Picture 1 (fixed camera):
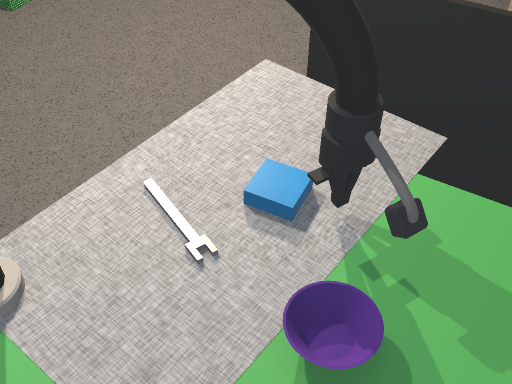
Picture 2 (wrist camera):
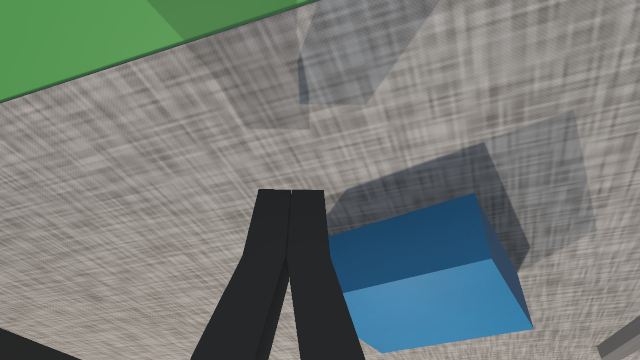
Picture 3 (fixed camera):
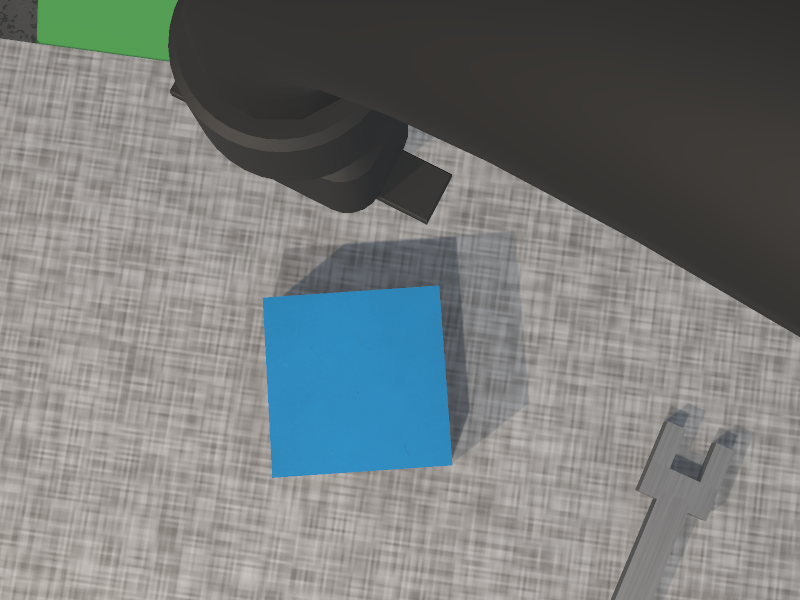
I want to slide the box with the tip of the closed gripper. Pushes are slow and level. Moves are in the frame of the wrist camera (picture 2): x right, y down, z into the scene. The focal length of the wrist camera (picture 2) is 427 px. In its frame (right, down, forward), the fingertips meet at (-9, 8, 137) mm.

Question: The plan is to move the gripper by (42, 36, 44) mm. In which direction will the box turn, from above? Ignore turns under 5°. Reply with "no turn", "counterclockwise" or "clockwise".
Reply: no turn

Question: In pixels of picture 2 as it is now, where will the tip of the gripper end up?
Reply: (398, 283)
